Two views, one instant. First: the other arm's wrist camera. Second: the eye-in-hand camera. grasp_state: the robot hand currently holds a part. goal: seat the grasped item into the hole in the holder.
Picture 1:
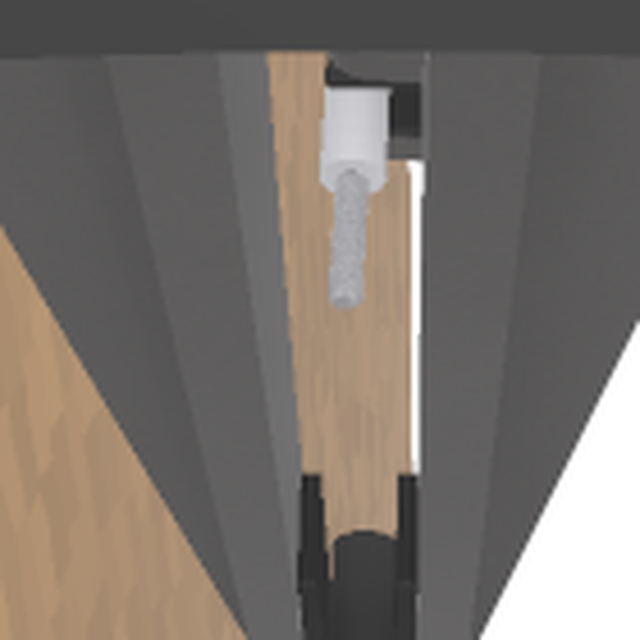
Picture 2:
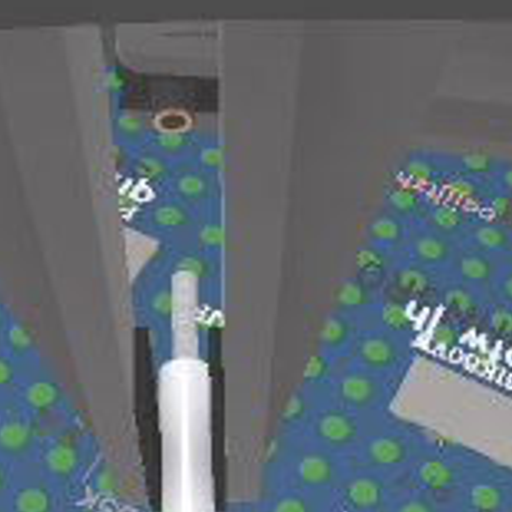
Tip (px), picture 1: [345, 303]
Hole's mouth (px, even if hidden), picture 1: [365, 542]
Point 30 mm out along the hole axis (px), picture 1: [369, 308]
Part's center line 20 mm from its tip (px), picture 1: [353, 165]
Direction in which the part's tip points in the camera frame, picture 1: [-0.02, 0.94, -0.33]
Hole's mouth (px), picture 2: [172, 121]
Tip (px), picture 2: [184, 274]
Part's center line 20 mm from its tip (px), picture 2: [185, 381]
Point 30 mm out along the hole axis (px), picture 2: [174, 267]
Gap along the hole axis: 29.8 mm
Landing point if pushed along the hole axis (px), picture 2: [181, 130]
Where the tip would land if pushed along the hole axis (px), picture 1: [339, 537]

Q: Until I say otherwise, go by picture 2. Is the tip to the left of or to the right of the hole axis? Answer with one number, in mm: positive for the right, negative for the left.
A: 1.6

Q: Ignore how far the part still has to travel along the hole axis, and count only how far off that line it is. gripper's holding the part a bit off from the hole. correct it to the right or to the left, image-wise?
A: to the left

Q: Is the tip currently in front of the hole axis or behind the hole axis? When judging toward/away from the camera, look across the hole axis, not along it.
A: Behind

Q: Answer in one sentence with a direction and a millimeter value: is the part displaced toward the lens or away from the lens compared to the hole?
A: It is displaced 2.8 mm away from the lens.

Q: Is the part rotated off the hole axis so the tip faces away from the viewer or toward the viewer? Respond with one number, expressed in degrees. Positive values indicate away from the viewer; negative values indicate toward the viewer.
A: 1
